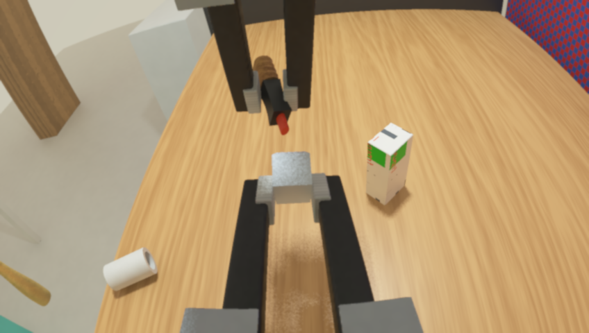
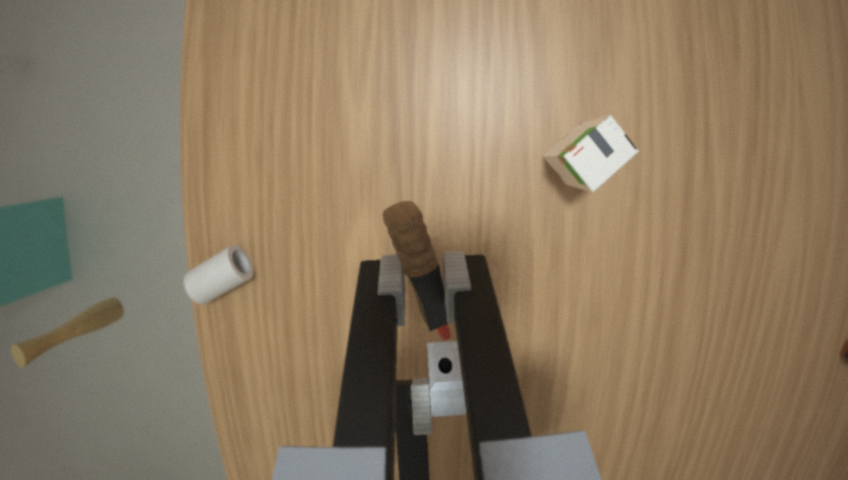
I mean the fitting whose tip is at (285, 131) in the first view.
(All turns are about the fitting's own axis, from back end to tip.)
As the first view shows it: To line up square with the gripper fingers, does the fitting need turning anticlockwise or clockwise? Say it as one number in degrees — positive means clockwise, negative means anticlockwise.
-15
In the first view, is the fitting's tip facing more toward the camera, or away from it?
Toward
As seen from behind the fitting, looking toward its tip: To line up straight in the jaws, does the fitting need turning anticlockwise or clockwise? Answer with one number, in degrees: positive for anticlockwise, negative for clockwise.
-15
